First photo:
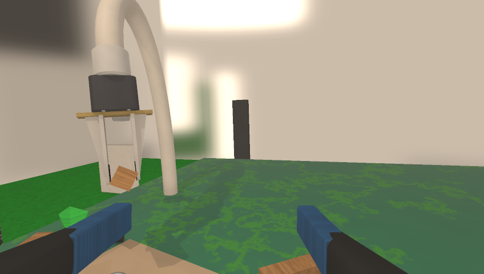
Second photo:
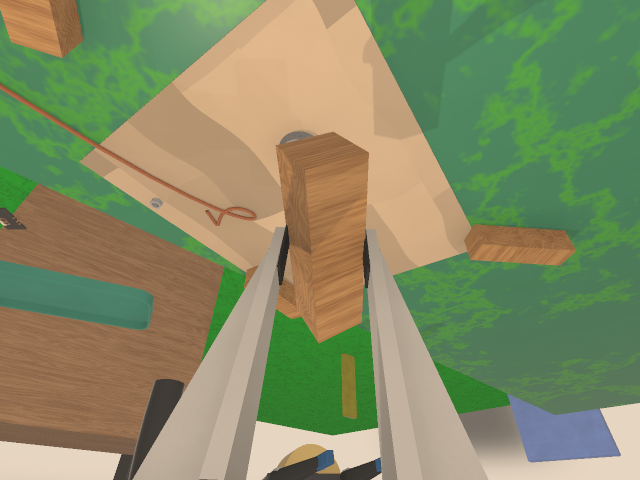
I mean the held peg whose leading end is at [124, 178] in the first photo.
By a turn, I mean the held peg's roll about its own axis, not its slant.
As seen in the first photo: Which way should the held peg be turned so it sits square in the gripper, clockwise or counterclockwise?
Counterclockwise
